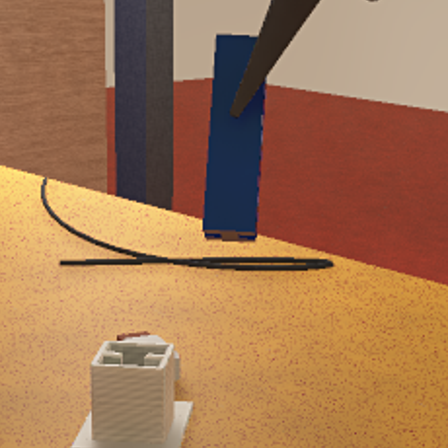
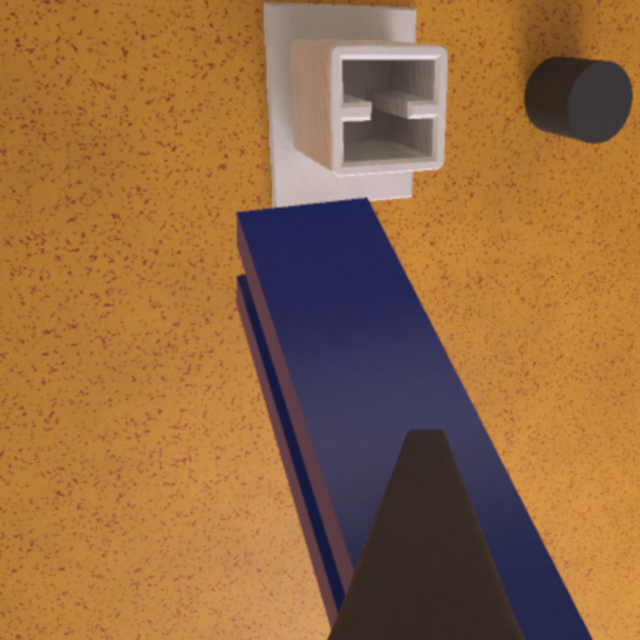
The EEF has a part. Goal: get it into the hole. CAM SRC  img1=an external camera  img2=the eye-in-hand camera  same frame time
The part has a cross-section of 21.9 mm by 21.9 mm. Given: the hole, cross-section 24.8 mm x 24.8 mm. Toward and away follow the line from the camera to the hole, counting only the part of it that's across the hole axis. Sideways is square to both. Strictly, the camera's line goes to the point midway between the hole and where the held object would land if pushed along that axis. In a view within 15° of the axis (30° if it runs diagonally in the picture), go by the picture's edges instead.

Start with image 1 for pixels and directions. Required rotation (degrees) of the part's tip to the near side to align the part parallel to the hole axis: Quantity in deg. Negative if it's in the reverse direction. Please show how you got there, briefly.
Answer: If it were straight, the part would be seen about 75° from end-on
It's seen about 102° from end-on
Its tail end leans 102 - 75 = 27° to the far side, so its tip points to the near side
So: -27

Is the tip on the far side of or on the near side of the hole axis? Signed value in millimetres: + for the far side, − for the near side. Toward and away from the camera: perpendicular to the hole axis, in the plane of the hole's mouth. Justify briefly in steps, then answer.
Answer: Image 1: tip at [229, 236], hole at [133, 354]
Image 2: tip at [300, 251], hole at [391, 111]
Let g be the gap along the axis, d the offset away from image 1's camera, and s the offset to the right in image 1
s ≈ 40.4 mm
In image 1 it looks 49.5 mm out along the axis: 0.94 g + 0.35 d - 0.02 s = 49.5
In image 2 it looks 27.7 mm across the axis (down is positive): 0.91 d + 0.43 s = 27.7
Solving: g = 49.3 mm, d = 11.3 mm
So: 11.3

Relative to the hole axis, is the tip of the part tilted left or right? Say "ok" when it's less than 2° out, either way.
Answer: left

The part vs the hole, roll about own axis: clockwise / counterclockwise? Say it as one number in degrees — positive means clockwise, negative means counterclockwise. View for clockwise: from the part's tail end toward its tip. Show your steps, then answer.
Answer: Across its tip, its midline runs from [204, 234] to [255, 237]
Matched to the hole, that would run from [204, 235] to [255, 237]
So it's rolled about 2° counterclockwise
So: -2
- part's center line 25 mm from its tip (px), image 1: [233, 179]
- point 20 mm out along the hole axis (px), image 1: [133, 309]
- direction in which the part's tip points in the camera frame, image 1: [-0.06, 0.99, -0.14]
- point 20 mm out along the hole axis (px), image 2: [426, 122]
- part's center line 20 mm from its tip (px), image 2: [334, 339]
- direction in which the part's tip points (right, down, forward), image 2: [-0.38, -0.70, 0.60]
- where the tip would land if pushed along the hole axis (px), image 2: [239, 189]
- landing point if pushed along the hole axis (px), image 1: [227, 345]

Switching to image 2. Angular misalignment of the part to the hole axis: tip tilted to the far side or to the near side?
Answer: near side

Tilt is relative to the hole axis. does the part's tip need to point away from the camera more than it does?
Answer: yes
